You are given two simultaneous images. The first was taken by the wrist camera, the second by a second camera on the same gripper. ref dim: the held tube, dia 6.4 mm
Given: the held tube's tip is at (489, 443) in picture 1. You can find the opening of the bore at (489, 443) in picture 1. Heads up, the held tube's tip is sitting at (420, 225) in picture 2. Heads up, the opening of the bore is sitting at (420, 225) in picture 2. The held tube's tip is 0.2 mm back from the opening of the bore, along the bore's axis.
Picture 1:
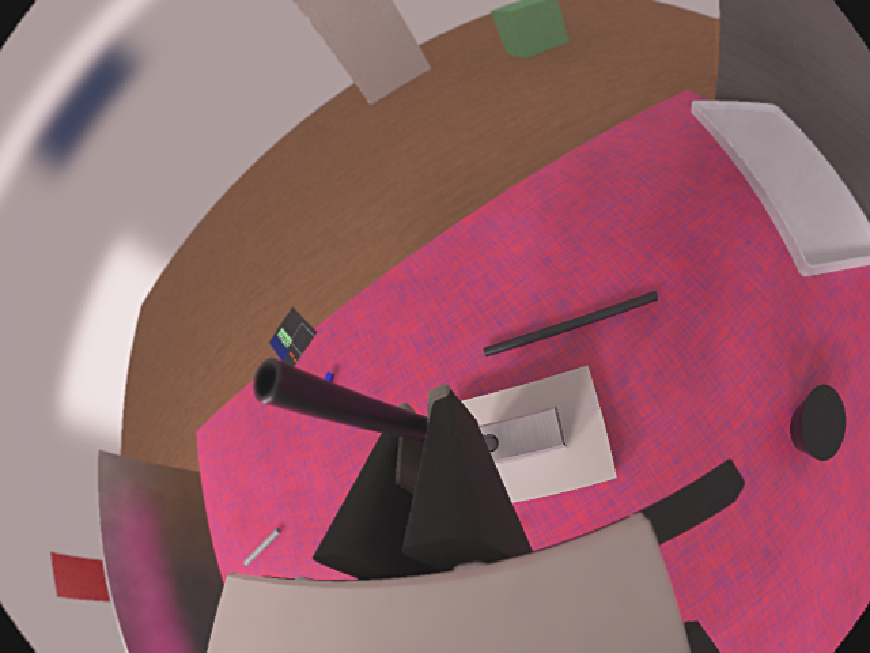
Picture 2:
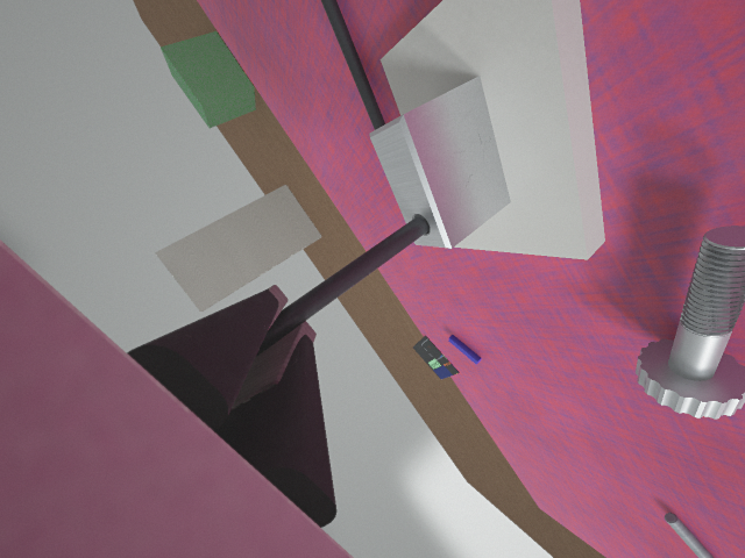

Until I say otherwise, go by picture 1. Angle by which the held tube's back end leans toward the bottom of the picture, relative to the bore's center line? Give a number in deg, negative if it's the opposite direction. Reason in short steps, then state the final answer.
Tip at (489, 443)
50 mm back along its center line: (449, 434)
If it were straight, that would be at (449, 434)
The difference has a component of 0.1 px toward the bottom of the picture
At about 3.18 px/mm, that's 0.1 / 3.18 = 0.0 mm
Its back end leans asin(0.0 / 50) = 0° that way
Final answer: 0
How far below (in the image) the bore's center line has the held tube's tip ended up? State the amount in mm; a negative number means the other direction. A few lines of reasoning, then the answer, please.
Tip at (489, 443), bore at (489, 443)
Gap along the axis ≈ 0.2 mm
Pushed straight in, it lands at (489, 443)
Its miss has a component of 0.4 px toward the bottom of the picture
Scale that way ≈ 2.17 px/mm
Offset = 0.4 / 2.17 = 0.2 mm
Final answer: +0.2
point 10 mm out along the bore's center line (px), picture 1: (483, 442)
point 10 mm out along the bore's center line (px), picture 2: (399, 239)
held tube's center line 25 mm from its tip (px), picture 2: (365, 264)
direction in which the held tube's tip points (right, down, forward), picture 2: [0.76, -0.56, 0.33]
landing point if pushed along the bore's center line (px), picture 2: (421, 224)
